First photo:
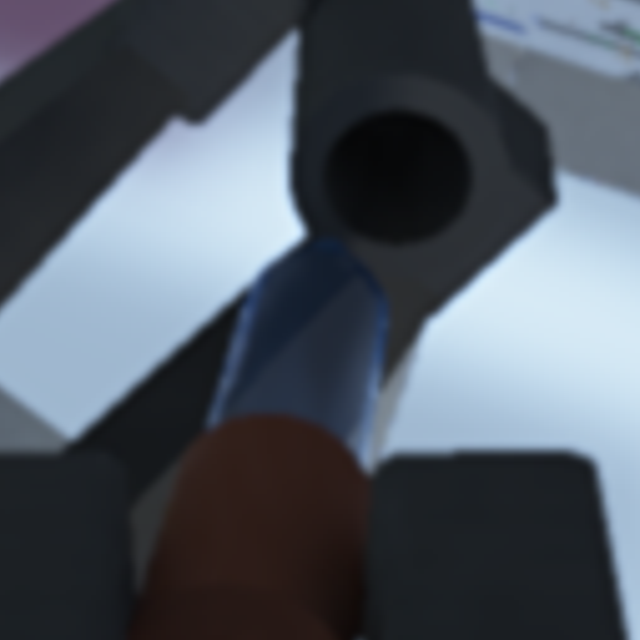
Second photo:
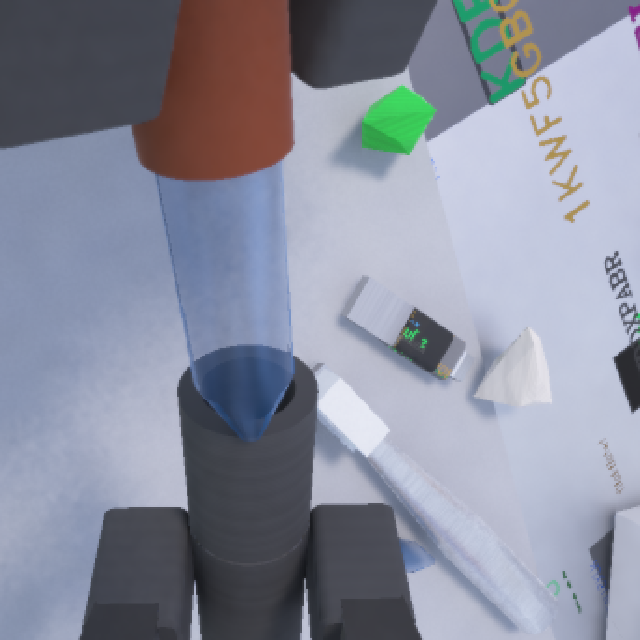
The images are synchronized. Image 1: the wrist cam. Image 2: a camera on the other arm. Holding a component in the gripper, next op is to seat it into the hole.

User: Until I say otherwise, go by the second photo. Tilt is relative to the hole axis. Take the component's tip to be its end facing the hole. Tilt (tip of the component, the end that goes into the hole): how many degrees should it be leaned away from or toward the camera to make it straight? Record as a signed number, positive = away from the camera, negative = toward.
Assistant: -3.0°
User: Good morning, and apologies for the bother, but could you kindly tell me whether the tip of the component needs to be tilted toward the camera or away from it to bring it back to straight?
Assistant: Toward
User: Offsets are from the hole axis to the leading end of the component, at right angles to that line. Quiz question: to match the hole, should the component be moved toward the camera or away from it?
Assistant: Away from it
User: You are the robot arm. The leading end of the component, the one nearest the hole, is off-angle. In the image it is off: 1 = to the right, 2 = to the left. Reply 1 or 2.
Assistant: 1
